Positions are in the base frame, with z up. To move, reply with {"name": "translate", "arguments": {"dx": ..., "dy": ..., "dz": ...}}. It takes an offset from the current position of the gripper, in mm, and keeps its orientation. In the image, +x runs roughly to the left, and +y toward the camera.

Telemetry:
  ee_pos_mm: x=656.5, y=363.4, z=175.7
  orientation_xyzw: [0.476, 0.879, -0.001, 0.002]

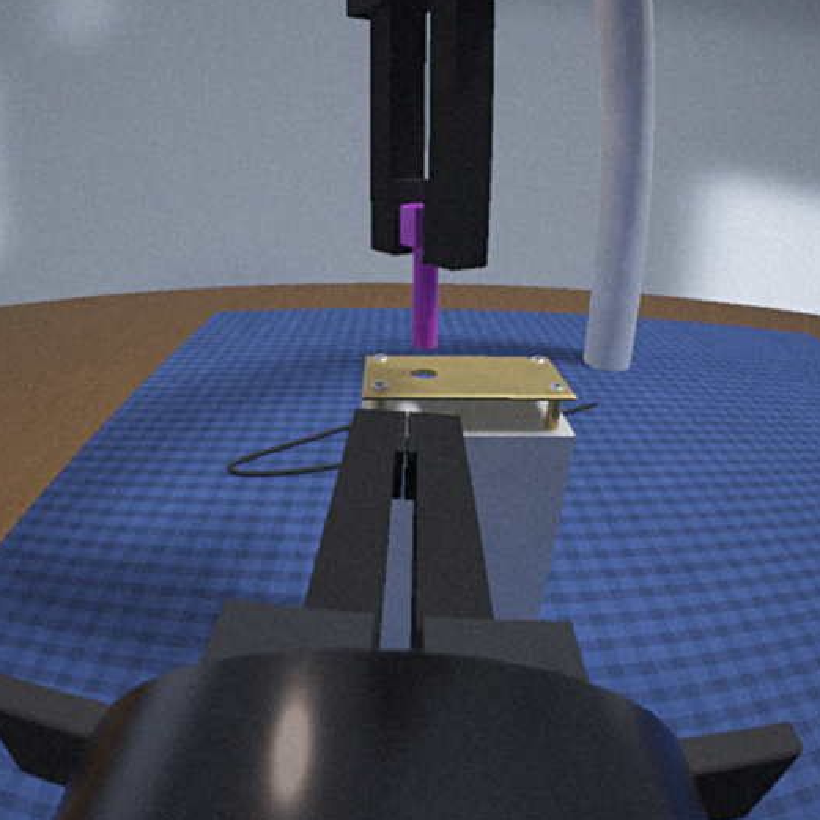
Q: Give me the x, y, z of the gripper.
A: x=656.5, y=363.4, z=175.7
